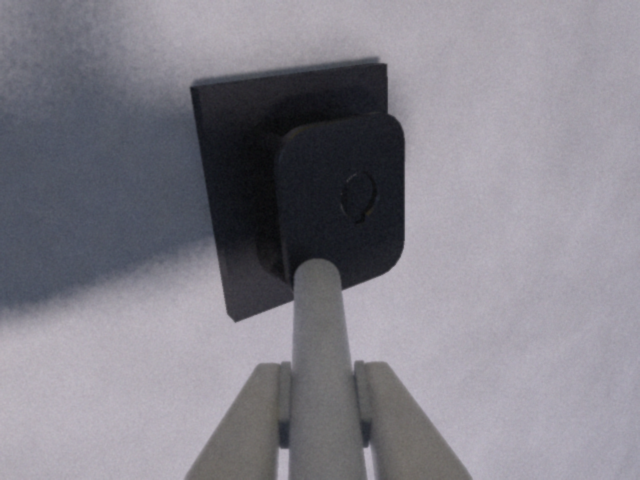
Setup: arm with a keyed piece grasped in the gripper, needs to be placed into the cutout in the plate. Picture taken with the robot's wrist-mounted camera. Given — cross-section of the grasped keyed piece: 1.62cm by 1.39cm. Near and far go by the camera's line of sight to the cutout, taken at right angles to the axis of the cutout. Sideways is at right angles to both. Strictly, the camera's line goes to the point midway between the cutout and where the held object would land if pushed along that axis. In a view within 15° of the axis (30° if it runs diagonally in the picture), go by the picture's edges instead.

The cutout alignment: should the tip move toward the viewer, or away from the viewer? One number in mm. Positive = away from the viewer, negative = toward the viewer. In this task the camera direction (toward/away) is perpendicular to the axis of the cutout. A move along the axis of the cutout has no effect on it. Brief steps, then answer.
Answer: Tip at (317, 279), cutout at (360, 196)
Gap along the axis ≈ 5.3 mm
Pushed straight in, it lands at (308, 272)
Its miss has a component of 10.6 px toward the viewer
Scale that way ≈ 2.43 px/mm
Offset = 10.6 / 2.43 = 4.4 mm
Answer: 4.4
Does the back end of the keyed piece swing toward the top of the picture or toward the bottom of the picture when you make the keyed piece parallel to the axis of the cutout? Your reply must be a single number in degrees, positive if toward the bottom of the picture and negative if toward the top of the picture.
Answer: -20
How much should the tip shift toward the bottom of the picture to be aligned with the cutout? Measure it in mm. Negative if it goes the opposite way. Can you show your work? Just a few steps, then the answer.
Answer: Tip at (317, 279), cutout at (360, 196)
Gap along the axis ≈ 5.3 mm
Pushed straight in, it lands at (308, 272)
Its miss has a component of 92.4 px toward the bottom of the picture
Scale that way ≈ 3.16 px/mm
Offset = 92.4 / 3.16 = 29.2 mm
Answer: -29.2
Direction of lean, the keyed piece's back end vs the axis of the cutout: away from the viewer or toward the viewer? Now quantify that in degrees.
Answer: toward, 25 degrees
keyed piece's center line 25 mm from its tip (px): (319, 326)
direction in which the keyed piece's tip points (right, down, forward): [-0.03, -0.42, 0.91]
